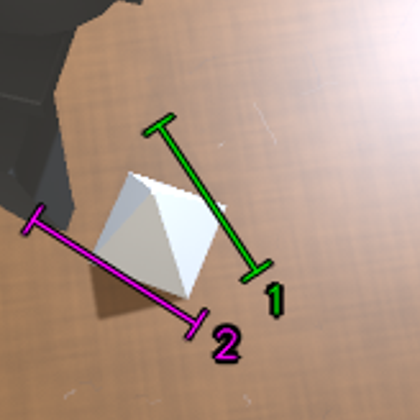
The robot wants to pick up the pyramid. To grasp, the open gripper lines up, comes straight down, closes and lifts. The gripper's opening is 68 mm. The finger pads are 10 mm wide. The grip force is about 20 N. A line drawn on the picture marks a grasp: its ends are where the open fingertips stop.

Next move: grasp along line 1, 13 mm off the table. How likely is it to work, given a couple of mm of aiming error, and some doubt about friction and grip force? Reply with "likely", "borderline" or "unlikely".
unlikely
